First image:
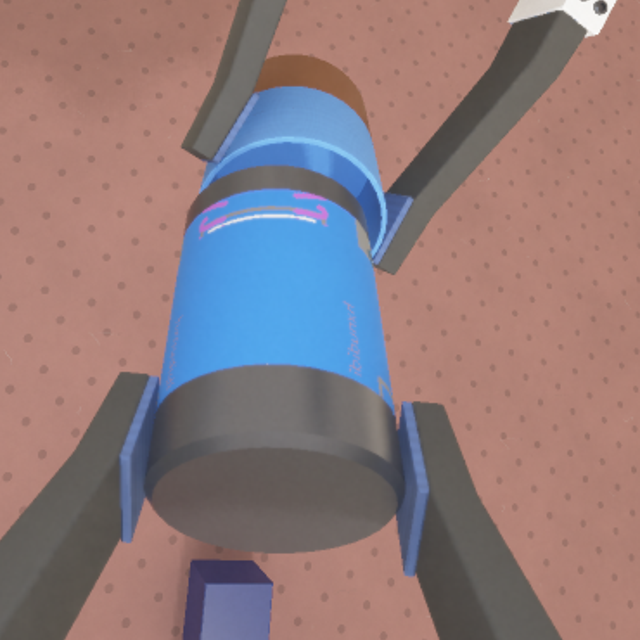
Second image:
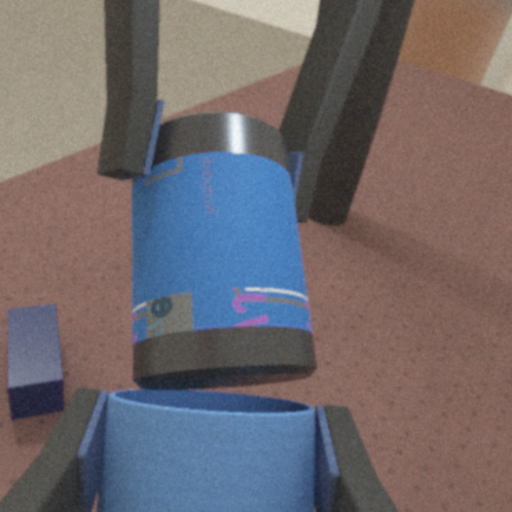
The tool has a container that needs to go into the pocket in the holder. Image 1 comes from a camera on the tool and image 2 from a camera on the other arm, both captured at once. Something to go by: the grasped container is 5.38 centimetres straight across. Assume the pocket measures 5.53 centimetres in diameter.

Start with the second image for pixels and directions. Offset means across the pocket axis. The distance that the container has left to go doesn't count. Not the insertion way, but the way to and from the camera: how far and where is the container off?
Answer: 2.1 mm too far from the camera
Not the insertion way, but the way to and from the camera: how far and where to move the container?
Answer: 2.1 mm closer to the camera
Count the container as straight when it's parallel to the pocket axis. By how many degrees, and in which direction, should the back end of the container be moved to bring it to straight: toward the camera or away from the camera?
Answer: 7°, toward the camera
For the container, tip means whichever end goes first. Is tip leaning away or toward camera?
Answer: toward
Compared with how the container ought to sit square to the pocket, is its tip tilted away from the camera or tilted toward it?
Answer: Toward it
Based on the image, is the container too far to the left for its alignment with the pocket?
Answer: No
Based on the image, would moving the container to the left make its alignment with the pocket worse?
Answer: No
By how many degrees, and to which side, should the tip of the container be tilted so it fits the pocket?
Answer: 7° to the left
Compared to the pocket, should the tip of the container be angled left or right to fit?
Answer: Left.
